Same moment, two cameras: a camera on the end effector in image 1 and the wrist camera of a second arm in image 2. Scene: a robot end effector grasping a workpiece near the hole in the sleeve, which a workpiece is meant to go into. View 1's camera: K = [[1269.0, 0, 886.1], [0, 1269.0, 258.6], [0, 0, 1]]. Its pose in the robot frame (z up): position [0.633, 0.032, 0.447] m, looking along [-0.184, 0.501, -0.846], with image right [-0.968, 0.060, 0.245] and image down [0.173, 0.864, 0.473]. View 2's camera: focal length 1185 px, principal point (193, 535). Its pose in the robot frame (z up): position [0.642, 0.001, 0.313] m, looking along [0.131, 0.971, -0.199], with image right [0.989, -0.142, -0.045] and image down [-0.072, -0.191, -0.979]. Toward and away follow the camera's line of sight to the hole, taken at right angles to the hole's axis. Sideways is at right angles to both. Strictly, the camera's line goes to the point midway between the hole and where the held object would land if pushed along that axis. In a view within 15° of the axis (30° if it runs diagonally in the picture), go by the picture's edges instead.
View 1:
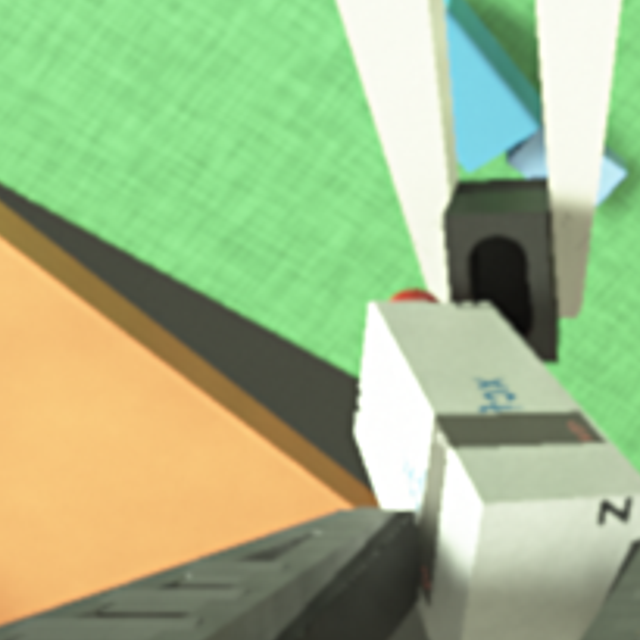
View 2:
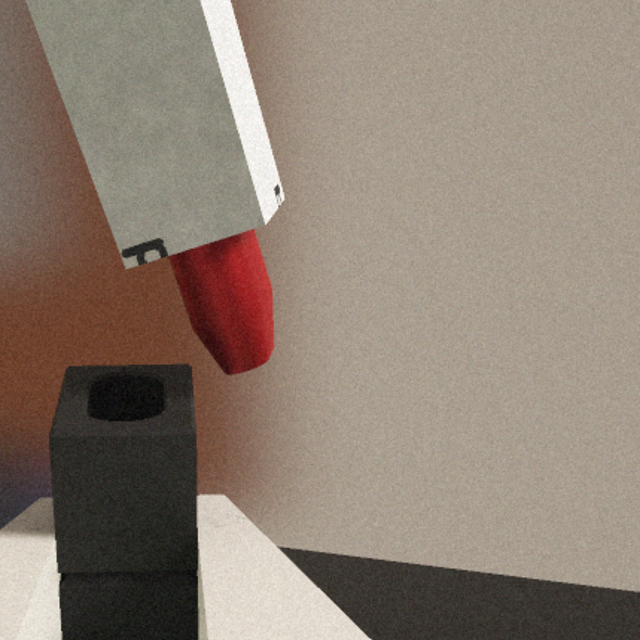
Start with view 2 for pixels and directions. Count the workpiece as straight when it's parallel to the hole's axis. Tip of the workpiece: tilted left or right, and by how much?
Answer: Right by 18°
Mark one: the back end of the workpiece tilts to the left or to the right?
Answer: left
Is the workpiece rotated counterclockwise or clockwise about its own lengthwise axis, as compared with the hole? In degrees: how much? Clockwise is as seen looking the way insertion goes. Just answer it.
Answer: 11 degrees clockwise
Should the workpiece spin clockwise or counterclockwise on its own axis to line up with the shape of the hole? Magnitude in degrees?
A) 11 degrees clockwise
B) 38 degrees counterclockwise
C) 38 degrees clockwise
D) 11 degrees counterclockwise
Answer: D
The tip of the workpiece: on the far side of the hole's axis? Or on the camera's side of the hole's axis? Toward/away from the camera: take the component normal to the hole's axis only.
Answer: far side
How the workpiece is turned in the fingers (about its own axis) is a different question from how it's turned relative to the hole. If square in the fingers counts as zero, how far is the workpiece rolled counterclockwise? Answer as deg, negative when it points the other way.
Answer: -14
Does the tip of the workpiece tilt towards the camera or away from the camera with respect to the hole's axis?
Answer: towards
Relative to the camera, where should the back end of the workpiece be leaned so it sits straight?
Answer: Toward the camera
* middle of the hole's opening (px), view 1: (501, 292)
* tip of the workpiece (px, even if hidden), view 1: (401, 328)
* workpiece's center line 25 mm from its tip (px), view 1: (449, 411)
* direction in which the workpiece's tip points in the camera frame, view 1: [-0.51, -0.30, 0.80]
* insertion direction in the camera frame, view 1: [-0.22, -0.26, 0.94]
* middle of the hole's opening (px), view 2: (125, 394)
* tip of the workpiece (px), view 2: (250, 359)
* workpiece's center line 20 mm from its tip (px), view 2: (182, 148)
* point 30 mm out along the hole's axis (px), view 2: (113, 45)
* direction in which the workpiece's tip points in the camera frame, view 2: [0.32, 0.89, 0.33]
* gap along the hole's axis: 2 mm
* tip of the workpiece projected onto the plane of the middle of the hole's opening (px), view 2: (249, 382)
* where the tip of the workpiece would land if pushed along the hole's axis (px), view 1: (403, 323)
